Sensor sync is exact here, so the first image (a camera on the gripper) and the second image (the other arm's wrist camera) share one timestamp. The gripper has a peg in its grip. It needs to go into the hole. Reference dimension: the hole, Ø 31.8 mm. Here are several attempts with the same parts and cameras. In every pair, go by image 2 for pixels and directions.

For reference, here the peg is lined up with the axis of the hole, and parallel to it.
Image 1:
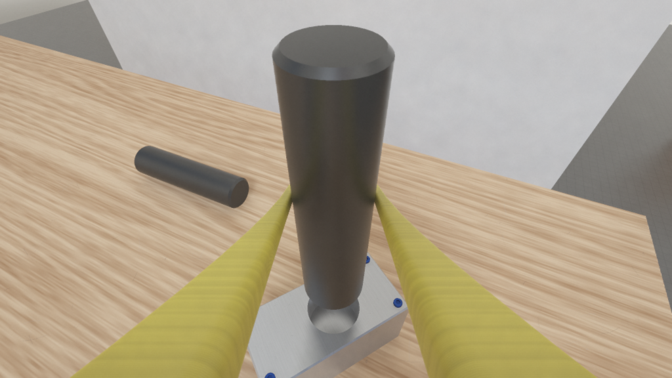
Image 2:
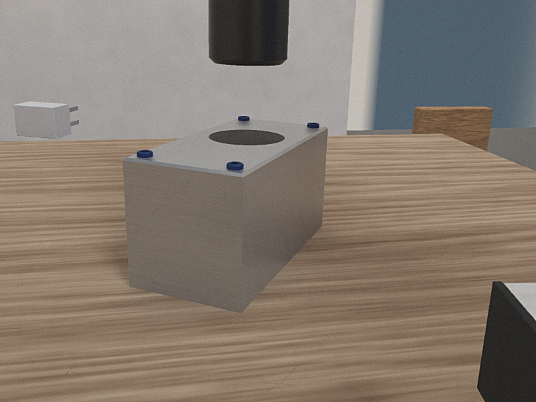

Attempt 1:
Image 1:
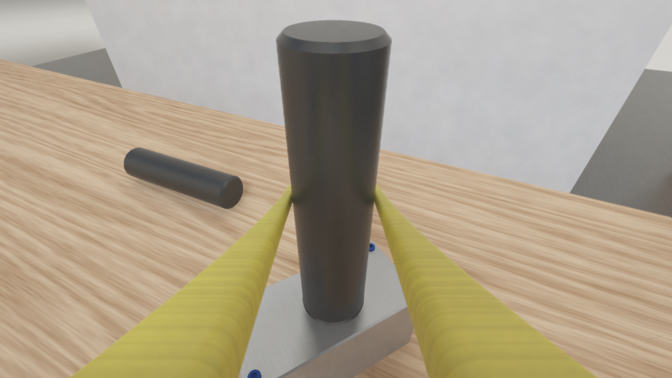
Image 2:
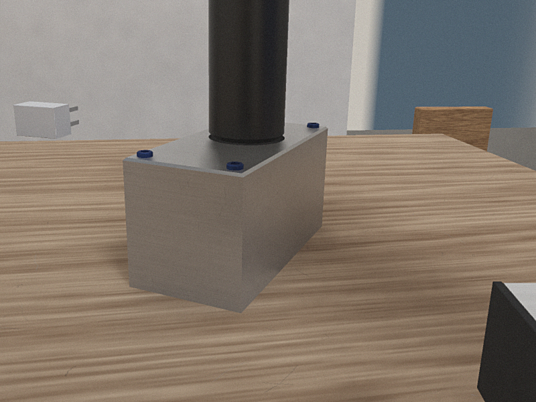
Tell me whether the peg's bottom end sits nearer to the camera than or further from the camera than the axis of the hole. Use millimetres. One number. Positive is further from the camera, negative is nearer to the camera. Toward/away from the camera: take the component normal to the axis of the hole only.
0.1

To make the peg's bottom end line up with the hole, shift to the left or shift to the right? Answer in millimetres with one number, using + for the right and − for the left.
0.1

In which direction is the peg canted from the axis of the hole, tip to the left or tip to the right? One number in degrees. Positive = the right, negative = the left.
-0.1

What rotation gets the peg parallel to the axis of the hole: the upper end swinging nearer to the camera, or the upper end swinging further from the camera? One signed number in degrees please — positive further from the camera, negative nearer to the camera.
-0.1

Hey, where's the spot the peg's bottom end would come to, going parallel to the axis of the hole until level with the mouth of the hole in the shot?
[246, 136]

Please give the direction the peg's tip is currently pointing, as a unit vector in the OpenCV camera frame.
[-0.03, 0.95, 0.31]

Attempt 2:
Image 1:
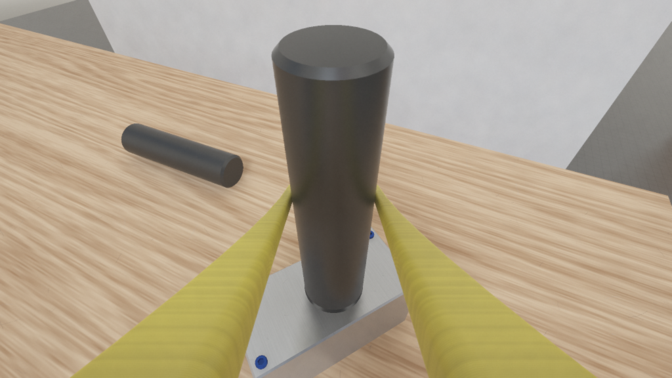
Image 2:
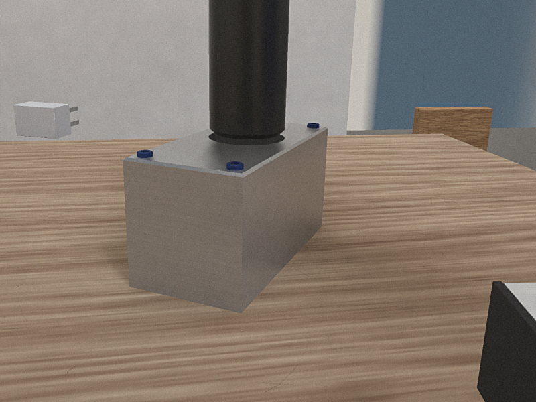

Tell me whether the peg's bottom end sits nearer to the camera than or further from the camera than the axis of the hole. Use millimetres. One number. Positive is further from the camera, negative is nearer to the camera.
-0.1

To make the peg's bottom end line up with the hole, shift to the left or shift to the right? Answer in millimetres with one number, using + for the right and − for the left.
-0.2

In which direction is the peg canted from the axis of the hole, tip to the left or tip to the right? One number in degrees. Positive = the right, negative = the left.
0.1

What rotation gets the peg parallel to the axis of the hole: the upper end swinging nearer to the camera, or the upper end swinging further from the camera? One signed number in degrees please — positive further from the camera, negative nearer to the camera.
0.1

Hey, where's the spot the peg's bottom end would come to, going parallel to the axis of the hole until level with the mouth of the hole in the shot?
[247, 137]

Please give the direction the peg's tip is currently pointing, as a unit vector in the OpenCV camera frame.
[-0.02, 0.95, 0.31]

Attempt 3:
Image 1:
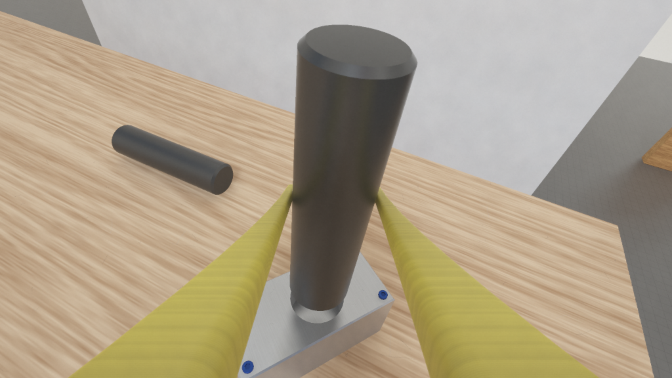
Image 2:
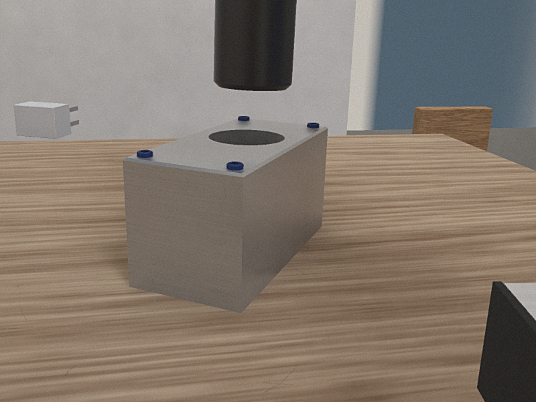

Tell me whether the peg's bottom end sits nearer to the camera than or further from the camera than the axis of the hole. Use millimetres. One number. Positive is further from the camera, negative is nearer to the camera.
-2.6

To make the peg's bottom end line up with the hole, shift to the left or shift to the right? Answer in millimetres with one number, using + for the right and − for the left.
-2.0

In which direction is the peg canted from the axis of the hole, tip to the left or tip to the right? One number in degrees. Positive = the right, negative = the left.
-1.2

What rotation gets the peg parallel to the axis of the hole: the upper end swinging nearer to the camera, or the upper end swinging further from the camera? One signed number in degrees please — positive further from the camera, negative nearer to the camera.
-1.3

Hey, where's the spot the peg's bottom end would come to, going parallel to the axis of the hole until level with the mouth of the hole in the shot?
[251, 138]

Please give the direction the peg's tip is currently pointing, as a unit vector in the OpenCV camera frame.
[-0.05, 0.96, 0.29]
